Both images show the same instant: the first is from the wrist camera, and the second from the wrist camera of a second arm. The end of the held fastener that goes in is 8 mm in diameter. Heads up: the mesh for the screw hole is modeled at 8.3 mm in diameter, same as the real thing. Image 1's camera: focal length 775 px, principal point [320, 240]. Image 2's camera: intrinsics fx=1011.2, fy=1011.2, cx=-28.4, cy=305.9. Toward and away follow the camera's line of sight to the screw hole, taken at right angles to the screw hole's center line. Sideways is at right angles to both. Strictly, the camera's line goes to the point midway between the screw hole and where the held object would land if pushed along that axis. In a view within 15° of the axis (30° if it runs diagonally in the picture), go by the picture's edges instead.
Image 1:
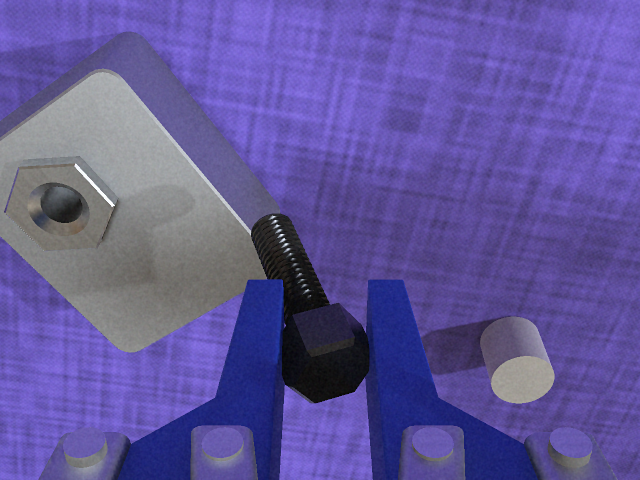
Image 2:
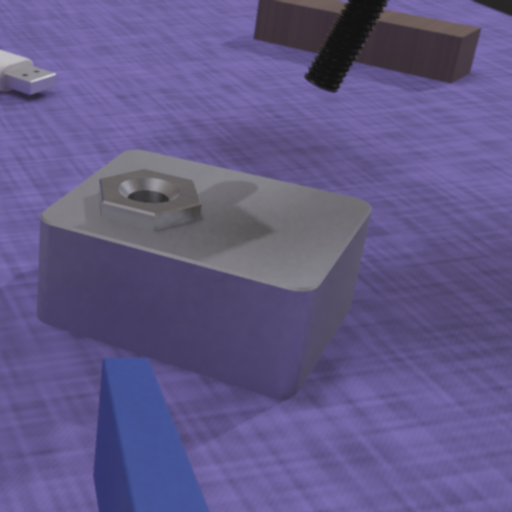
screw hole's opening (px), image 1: [58, 209]
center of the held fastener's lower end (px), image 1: [271, 229]
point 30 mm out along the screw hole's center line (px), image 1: [6, 300]
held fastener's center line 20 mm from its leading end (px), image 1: [304, 307]
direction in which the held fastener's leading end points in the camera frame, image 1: [-0.31, -0.63, 0.71]
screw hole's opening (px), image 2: [149, 190]
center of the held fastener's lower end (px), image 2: [320, 84]
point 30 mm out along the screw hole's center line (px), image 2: [163, 40]
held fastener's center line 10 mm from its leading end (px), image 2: [345, 40]
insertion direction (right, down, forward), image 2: [0.00, 0.86, 0.51]
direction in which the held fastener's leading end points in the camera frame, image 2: [-0.34, 0.79, 0.50]
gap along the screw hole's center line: 14 mm
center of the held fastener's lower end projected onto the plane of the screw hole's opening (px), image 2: [308, 149]
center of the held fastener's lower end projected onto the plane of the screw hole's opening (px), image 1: [275, 191]
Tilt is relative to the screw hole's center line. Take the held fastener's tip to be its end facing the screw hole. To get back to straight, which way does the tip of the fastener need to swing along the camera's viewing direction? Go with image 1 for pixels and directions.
Away from the camera
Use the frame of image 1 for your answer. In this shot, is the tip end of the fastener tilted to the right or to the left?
It's tilted to the left.
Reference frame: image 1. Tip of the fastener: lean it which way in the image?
Right
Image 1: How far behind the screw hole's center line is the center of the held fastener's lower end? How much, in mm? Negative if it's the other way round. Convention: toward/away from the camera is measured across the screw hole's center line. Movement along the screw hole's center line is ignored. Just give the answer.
-20
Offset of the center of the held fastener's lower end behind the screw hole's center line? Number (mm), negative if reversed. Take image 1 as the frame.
-20
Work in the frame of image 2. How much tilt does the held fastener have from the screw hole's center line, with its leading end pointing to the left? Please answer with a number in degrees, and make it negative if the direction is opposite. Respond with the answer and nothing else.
20
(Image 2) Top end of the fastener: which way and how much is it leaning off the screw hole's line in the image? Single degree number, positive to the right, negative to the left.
20°
